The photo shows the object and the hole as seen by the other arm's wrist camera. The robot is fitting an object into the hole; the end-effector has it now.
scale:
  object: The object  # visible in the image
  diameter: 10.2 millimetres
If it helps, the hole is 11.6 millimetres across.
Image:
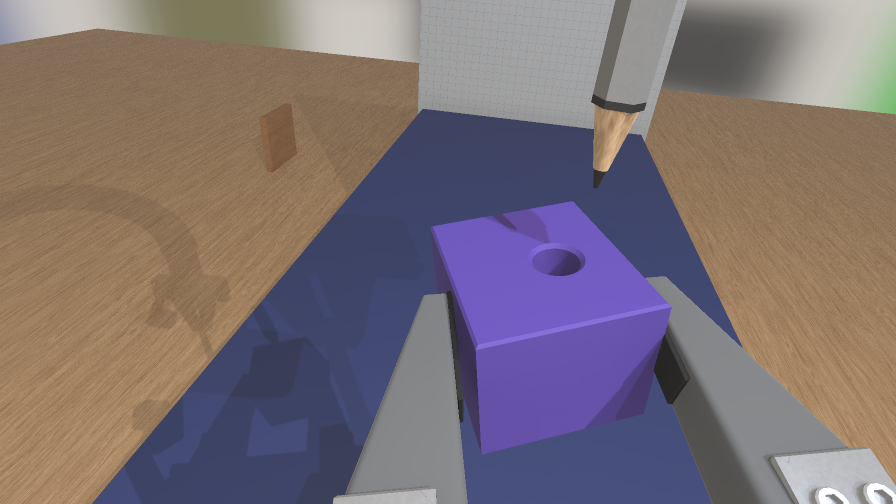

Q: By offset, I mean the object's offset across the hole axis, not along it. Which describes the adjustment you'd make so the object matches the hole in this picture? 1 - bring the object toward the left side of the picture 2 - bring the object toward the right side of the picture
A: 1
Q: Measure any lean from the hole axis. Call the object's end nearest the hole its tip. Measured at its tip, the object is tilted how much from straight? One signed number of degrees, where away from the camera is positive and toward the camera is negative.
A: -6°
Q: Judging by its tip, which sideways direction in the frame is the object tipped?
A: Left
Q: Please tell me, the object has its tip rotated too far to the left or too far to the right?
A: Too far to the left.
